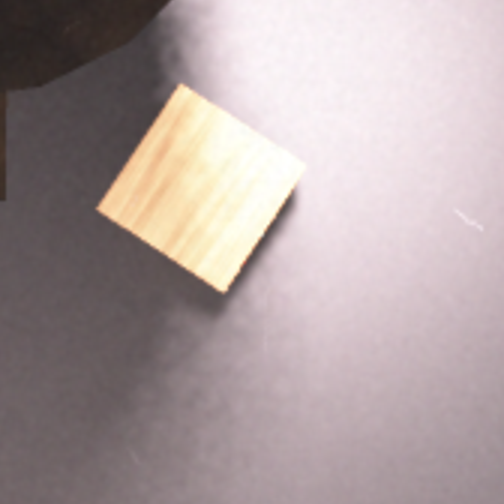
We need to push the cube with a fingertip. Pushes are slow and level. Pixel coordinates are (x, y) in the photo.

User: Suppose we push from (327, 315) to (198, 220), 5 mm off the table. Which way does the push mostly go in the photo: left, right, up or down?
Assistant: left

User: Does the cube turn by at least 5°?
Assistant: Yes.
